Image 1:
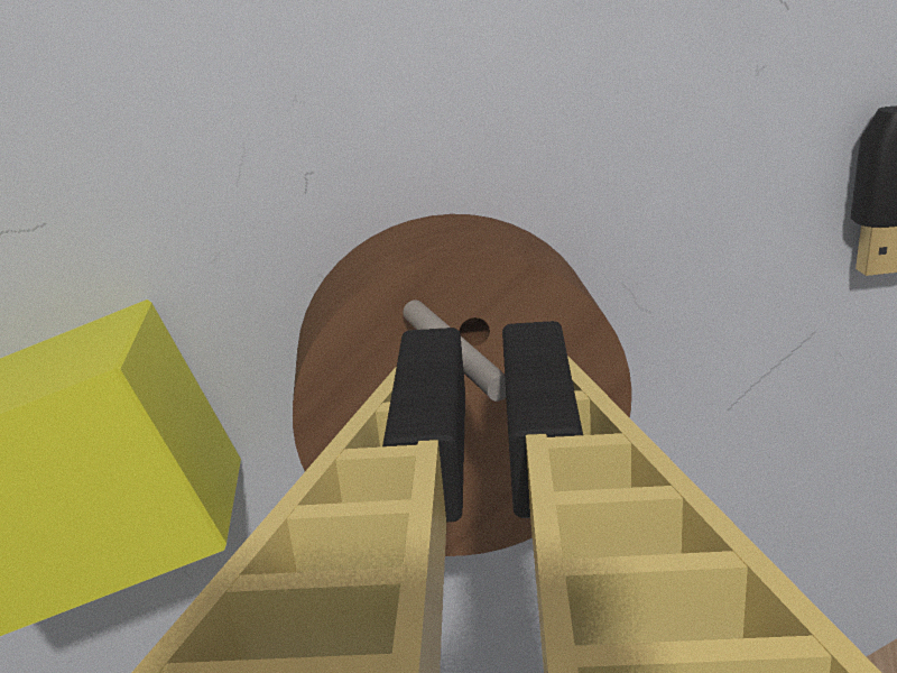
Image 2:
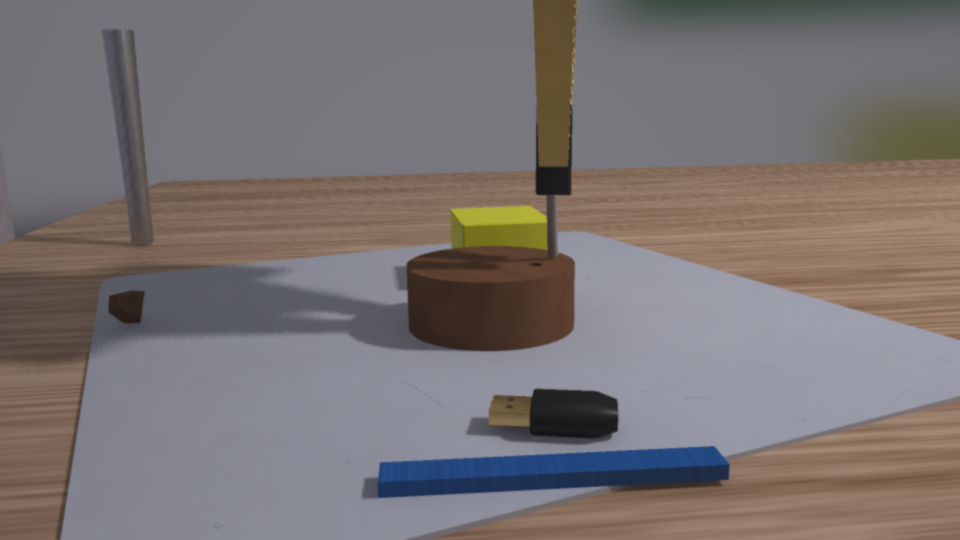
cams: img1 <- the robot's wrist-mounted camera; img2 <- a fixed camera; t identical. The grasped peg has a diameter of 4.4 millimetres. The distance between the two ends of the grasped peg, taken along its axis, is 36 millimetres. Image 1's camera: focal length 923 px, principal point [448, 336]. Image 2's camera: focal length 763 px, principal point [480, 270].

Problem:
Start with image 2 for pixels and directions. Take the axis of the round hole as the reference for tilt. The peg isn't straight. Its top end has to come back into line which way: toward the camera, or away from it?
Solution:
away
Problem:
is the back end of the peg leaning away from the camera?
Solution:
no
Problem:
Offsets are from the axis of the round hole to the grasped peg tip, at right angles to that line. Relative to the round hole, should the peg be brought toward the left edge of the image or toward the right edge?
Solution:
It should be brought toward the left edge.
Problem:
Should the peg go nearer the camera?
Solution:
Yes
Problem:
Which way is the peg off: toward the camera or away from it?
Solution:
Away from the camera, 11 mm.
